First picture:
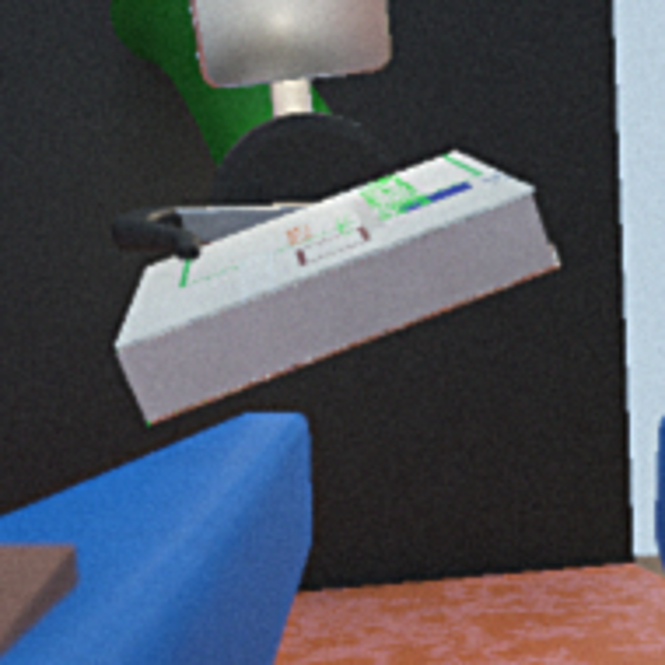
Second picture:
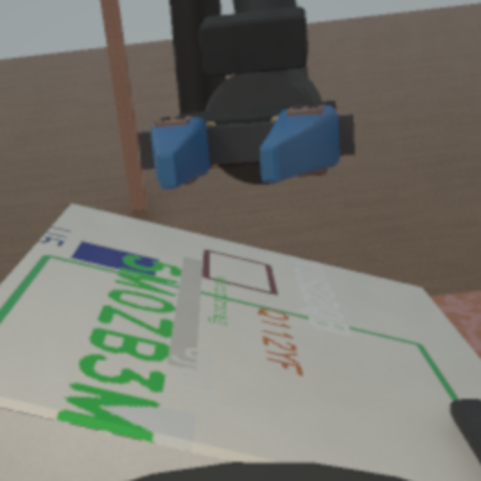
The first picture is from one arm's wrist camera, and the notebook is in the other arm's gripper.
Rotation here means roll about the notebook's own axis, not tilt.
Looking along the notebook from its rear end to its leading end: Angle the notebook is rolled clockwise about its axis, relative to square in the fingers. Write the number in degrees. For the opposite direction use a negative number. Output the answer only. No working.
19
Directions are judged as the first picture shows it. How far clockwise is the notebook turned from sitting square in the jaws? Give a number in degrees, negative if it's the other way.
-19
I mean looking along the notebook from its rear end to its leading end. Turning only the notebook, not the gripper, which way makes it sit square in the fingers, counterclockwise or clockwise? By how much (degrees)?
Counterclockwise, 19 degrees
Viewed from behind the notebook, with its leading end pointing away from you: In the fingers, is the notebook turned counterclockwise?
No
